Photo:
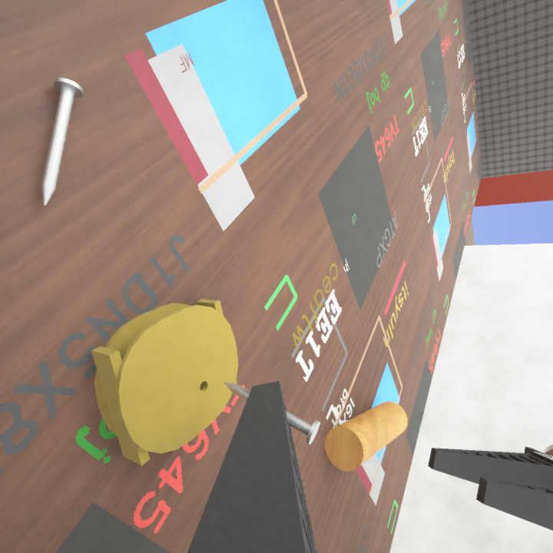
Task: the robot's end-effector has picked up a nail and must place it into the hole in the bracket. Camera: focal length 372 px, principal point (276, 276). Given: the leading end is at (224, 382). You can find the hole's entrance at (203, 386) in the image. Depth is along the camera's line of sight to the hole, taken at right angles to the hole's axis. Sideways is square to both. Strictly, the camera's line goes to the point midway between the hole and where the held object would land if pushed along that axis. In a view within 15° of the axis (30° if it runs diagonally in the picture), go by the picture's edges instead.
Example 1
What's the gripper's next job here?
Tilt the nail's rear end 13° up in the image and 17° closer to the camera, pivoting on its leading end. Move the nail 2.9 mm down in the image and 2.1 mm farther from the camera. Then guide it straight in.
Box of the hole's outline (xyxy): [200, 381, 207, 391]
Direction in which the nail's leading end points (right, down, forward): [-0.85, -0.33, 0.40]
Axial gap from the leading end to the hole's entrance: 10.3 mm
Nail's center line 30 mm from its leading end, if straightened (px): (301, 402)
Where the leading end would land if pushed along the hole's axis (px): (202, 376)
